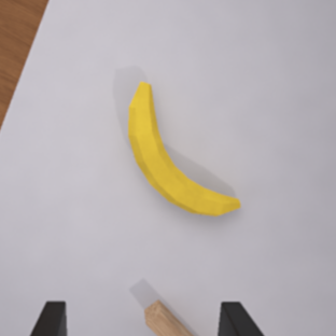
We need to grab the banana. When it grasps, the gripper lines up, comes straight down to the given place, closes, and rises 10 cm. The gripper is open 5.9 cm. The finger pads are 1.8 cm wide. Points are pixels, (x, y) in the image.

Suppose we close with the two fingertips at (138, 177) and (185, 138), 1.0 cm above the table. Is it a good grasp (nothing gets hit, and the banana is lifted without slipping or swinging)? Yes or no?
Yes
